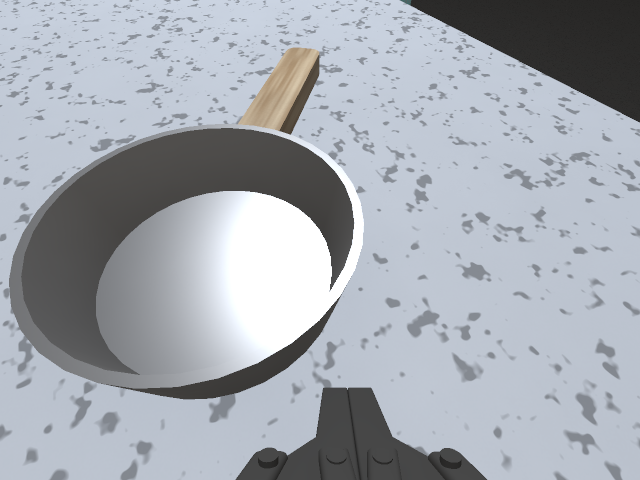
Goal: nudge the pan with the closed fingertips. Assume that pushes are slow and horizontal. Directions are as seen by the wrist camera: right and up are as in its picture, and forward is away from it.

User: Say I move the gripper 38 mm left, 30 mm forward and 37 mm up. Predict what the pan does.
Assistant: It slides along with almost no turn.
